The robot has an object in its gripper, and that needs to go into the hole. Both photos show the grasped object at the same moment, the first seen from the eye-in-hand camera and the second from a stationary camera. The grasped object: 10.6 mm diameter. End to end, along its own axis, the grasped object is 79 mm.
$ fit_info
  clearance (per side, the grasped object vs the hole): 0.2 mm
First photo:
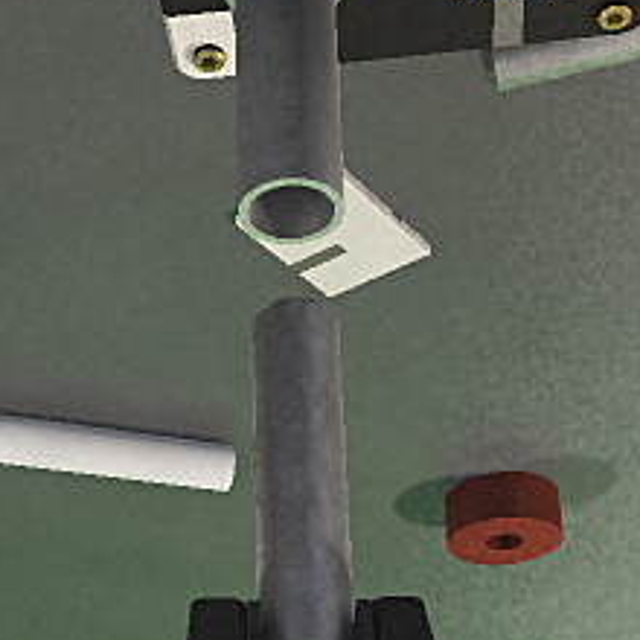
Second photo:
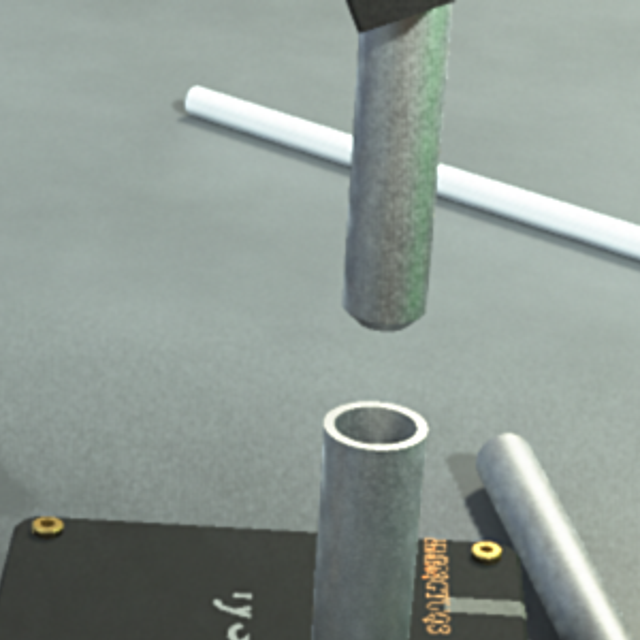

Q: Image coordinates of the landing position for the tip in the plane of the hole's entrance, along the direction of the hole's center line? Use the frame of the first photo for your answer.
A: (291, 212)
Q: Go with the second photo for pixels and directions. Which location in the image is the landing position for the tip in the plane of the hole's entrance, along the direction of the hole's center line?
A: (375, 425)
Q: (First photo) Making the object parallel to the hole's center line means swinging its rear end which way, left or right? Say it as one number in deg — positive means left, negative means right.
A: 0
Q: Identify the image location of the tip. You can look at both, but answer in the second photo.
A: (383, 320)
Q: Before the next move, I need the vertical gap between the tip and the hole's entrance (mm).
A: 15 mm
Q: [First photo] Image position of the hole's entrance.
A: (291, 212)
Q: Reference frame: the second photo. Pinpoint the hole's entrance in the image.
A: (375, 425)
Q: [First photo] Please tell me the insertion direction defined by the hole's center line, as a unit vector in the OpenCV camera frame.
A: [-0.01, -0.93, 0.37]
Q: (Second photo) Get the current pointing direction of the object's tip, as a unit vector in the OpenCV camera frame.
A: [-0.07, 0.81, 0.58]
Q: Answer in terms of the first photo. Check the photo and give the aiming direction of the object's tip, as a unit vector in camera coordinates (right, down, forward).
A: [-0.01, -0.93, 0.37]
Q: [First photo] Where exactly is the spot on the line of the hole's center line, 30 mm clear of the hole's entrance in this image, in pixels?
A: (297, 424)
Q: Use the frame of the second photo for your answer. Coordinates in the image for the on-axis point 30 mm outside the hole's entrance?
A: (392, 202)
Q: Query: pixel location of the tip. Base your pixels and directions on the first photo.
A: (294, 312)
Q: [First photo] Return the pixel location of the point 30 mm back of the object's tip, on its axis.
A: (302, 537)
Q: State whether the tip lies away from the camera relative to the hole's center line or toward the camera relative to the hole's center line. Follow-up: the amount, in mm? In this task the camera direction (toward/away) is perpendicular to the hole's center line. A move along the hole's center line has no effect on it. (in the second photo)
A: 0 mm
